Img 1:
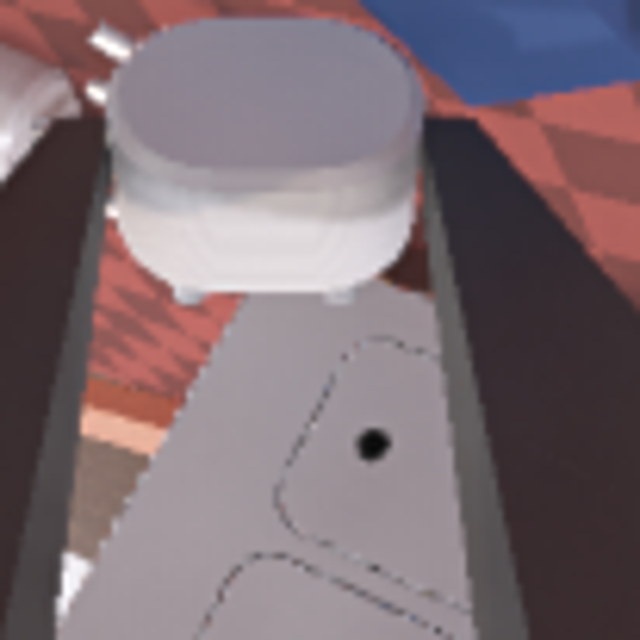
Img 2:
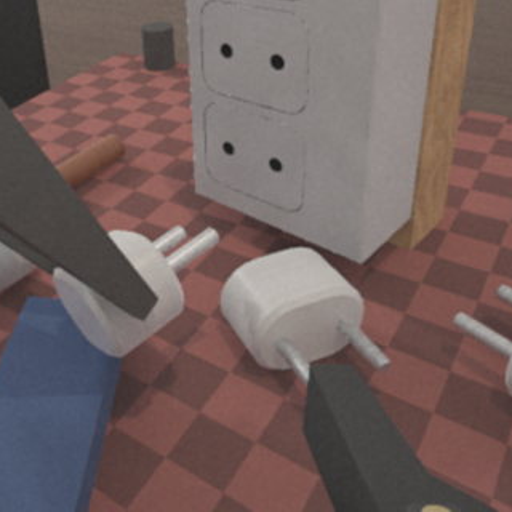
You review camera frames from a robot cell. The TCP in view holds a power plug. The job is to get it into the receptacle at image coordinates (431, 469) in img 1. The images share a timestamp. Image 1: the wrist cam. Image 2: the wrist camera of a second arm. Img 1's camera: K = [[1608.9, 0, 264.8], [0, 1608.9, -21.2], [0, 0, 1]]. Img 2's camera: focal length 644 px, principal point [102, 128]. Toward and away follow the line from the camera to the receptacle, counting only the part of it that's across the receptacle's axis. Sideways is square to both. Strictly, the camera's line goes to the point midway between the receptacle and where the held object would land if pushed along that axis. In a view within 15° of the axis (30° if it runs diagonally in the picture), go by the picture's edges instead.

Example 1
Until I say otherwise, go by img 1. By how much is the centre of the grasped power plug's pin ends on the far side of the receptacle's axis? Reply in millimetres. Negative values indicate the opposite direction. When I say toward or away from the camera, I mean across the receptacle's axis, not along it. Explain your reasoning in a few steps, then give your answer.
Img 1: tip at [265, 293], receptacle at [431, 469]
Img 2: tip at [198, 232], receptacle at [251, 156]
Let g be the gap along the axis, d the offset away from img 1's camera, and s the offset to the right in img 1
s ≈ -9.3 mm
In img 1 it looks 27.8 mm out along the axis: 0.4 g + 0.92 d + 0.04 s = 27.8
In img 2 it looks 23.9 mm out along the axis: 0.71 g - 0.11 d + 0.7 s = 23.9
Solving: g = 44.6 mm, d = 11.2 mm
Answer: 11.2

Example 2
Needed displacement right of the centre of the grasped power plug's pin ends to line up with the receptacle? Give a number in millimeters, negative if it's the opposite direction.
9.3

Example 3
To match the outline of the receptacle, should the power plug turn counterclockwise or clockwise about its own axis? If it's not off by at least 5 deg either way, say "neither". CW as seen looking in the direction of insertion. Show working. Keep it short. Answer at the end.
Across its tip, its midline runs from [173, 293] to [356, 293]
Matched to the receptacle, that would run from [187, 254] to [346, 332]
So it's rolled about 30° counterclockwise
Answer: Clockwise
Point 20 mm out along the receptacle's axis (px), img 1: [405, 412]
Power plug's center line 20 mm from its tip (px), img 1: [265, 198]
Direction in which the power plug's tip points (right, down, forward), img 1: [0.00, 0.70, 0.72]
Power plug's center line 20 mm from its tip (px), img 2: [141, 272]
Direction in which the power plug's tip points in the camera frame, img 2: [0.81, -0.48, 0.34]
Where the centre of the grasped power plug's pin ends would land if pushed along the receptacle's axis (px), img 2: [289, 169]
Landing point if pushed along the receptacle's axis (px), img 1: [341, 433]

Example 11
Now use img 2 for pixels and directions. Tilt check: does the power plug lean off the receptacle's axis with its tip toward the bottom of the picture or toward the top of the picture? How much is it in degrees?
1 deg up
